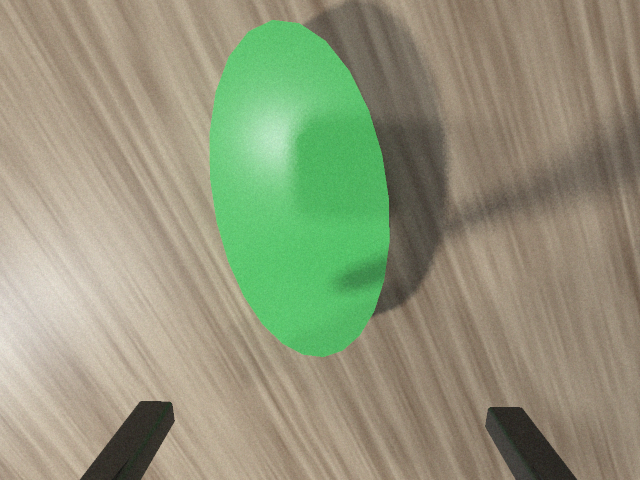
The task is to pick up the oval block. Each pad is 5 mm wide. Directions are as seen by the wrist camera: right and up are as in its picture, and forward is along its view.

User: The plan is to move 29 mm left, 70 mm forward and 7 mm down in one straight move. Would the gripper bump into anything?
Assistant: Yes
